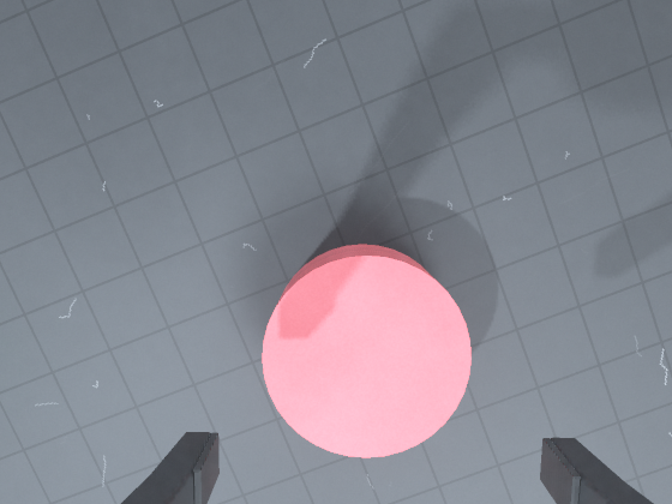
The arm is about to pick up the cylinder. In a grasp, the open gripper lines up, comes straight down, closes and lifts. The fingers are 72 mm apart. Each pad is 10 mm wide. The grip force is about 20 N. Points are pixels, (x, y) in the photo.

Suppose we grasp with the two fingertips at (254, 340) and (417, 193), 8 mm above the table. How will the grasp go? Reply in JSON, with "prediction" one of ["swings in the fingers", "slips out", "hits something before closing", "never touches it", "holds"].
{"prediction": "slips out"}
